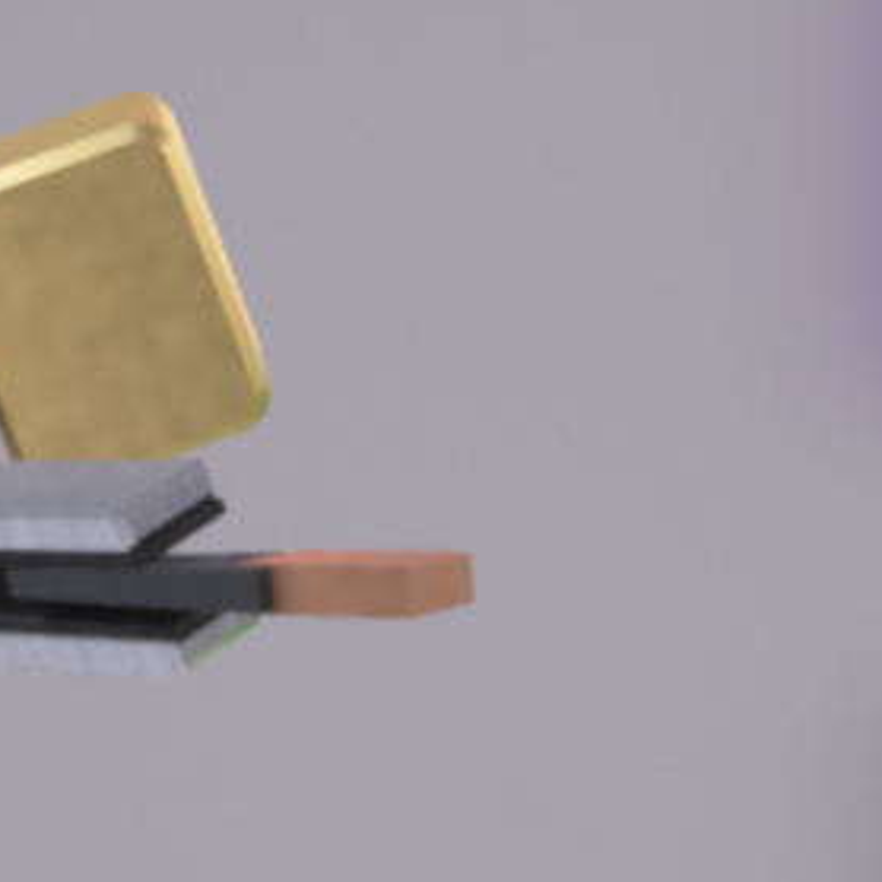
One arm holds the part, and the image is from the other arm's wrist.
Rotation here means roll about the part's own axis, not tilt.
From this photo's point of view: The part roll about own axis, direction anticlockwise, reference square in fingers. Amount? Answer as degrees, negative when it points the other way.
-18
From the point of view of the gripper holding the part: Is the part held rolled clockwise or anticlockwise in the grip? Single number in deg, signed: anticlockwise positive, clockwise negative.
18
